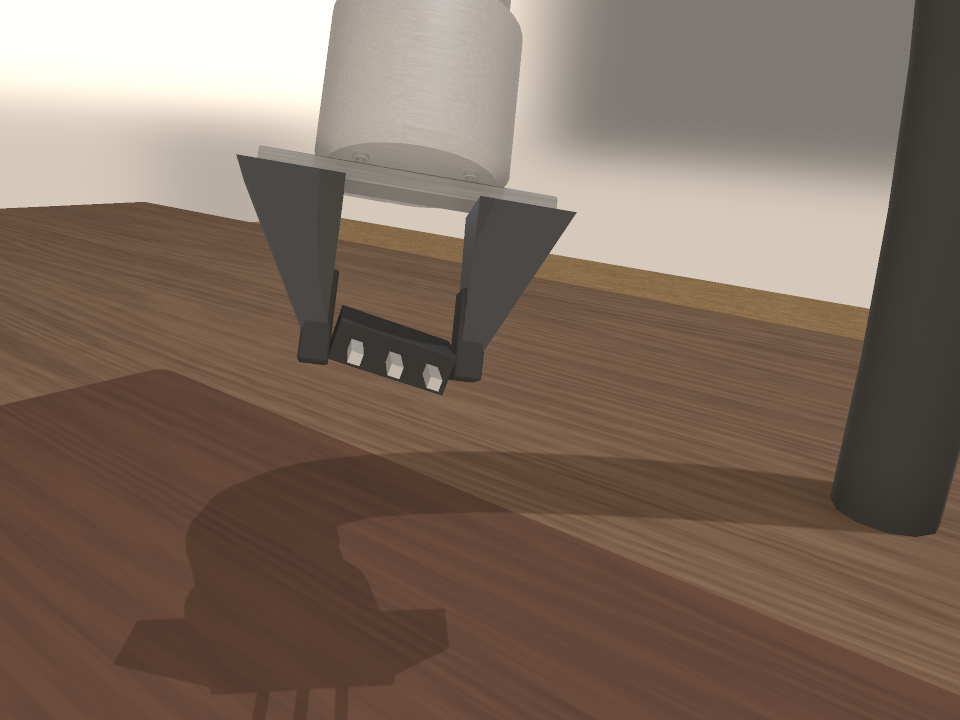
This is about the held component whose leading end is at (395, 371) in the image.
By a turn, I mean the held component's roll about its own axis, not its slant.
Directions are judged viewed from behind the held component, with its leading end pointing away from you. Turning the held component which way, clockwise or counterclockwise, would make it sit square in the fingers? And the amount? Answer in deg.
11.6 degrees clockwise
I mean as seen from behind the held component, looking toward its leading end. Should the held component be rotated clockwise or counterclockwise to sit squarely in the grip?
clockwise
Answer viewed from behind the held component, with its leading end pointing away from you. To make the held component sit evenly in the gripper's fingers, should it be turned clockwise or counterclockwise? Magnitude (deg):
11.6 degrees clockwise
